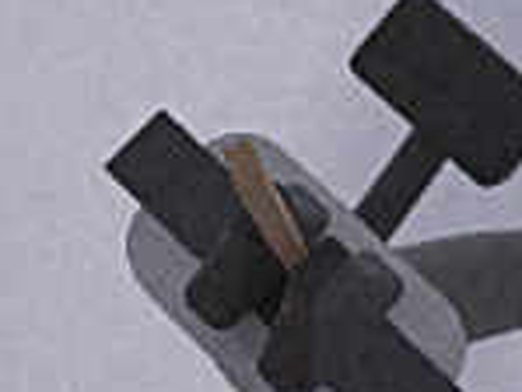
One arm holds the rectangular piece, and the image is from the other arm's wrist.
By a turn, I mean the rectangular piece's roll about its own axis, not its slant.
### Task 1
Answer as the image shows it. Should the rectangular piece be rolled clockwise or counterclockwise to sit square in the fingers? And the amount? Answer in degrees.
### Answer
Counterclockwise, 25.2 deg
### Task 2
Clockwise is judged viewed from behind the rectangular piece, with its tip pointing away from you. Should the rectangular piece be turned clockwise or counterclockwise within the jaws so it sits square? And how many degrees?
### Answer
Clockwise, 25.2 deg
